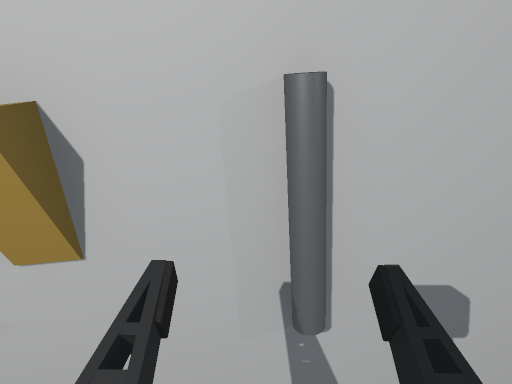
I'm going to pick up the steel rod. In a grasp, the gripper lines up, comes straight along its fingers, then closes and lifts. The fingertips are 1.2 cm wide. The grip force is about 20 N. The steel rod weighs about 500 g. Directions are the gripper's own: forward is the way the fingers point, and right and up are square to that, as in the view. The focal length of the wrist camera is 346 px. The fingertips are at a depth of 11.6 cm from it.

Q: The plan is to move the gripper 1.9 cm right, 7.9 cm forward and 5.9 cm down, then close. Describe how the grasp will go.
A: It's held firmly, and lifts cleanly.
